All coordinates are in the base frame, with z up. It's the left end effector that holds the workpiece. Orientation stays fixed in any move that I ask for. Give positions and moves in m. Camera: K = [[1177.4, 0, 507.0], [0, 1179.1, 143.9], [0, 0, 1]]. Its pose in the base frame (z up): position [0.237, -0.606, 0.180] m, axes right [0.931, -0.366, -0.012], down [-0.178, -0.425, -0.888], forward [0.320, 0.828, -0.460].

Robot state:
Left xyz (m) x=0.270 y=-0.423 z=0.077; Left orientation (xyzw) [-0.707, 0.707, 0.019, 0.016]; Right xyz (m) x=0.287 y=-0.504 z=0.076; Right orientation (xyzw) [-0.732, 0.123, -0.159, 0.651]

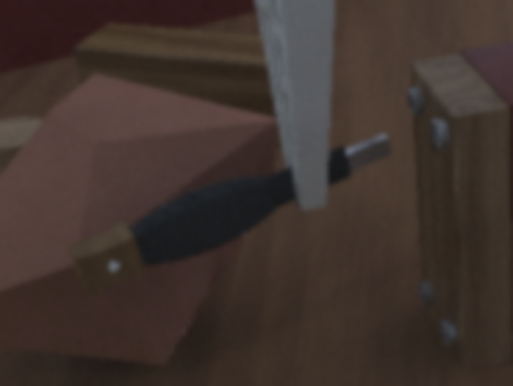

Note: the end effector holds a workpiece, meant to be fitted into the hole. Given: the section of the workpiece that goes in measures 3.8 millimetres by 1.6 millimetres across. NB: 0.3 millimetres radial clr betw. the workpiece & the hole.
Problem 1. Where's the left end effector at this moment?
x=0.270 y=-0.423 z=0.077
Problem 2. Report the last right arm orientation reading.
[-0.732, 0.123, -0.159, 0.651]
